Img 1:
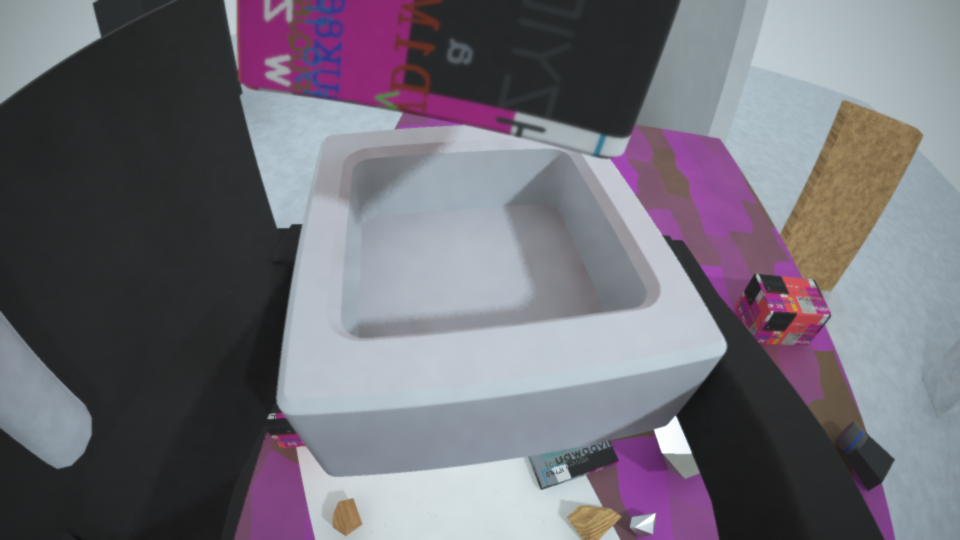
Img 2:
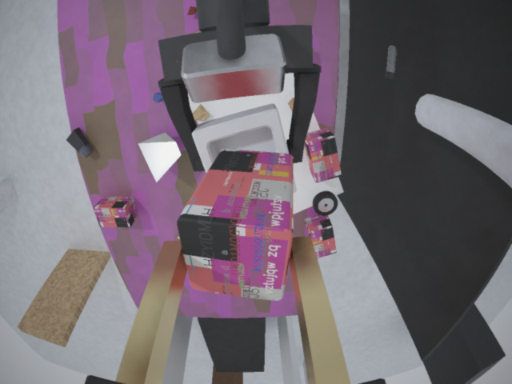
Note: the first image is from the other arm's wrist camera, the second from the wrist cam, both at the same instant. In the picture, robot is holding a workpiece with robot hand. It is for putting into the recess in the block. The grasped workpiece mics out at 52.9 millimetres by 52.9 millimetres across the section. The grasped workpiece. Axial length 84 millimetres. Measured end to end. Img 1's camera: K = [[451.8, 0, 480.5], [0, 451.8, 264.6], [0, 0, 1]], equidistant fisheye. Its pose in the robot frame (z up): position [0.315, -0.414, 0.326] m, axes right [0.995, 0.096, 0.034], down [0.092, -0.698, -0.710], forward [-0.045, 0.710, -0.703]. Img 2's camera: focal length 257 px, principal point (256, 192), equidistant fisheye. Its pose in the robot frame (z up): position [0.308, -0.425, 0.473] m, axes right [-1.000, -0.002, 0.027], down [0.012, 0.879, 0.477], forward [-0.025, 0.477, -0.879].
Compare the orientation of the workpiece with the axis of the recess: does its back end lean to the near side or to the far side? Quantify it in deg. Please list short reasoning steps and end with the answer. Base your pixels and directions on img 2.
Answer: Leading end at (255, 183)
50 mm back along its center line: (244, 224)
If it were straight, that would be at (256, 221)
The difference has a component of 3.3 px to the far side
At about 1.38 px/mm, that's 3.3 / 1.38 = 2.4 mm
Its back end leans asin(2.4 / 50) = 3° that way, so its leading end points to the near side
Answer: far side, 3°
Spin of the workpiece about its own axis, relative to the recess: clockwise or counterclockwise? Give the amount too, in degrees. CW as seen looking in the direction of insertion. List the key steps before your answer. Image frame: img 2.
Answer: Across its leading end, its midline runs from (222, 180) to (289, 186)
Matched to the recess, that would run from (224, 188) to (288, 177)
So it's rolled about 17° clockwise
Answer: clockwise, 17°
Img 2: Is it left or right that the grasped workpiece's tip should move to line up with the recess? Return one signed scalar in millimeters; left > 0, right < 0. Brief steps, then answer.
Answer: Leading end at (255, 183), recess at (247, 164)
Gap along the axis ≈ 29.9 mm
Pushed straight in, it lands at (254, 167)
Its miss has a component of 7.5 px right
Scale that way ≈ 1.17 px/mm
Offset = 7.5 / 1.17 = 6.4 mm
Answer: +6.4
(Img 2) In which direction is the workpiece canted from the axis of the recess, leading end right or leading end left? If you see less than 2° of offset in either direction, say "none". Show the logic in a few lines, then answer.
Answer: Leading end at (255, 183)
50 mm back along its center line: (244, 224)
If it were straight, that would be at (256, 221)
The difference has a component of 12.3 px left
At about 1.7 px/mm, that's 12.3 / 1.7 = 7.2 mm
Its back end leans asin(7.2 / 50) = 8° that way, so its leading end points right
Answer: right
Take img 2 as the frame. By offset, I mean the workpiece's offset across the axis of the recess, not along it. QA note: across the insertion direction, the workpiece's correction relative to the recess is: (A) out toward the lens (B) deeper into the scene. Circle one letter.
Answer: A
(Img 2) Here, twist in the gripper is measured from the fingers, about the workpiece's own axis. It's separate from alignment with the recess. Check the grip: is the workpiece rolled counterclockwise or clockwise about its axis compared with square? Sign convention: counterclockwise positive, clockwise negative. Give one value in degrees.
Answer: -4
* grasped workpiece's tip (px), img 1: (452, 59)
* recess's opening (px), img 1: (480, 211)
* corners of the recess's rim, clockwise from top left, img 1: (352, 153), (566, 141), (658, 298), (337, 332)
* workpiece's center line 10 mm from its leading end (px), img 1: (462, 4)
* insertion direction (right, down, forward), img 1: [-0.04, 0.71, 0.70]
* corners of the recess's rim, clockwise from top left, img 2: (207, 143), (270, 126), (284, 183), (226, 197)
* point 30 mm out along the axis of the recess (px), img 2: (246, 179)
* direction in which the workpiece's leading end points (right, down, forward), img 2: [0.12, -0.52, 0.85]
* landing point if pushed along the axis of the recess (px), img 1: (451, 198)
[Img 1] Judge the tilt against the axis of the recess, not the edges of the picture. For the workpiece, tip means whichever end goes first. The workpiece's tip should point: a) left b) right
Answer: b
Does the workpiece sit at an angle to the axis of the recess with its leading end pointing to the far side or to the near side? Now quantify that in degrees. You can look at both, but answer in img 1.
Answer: near side, 2°
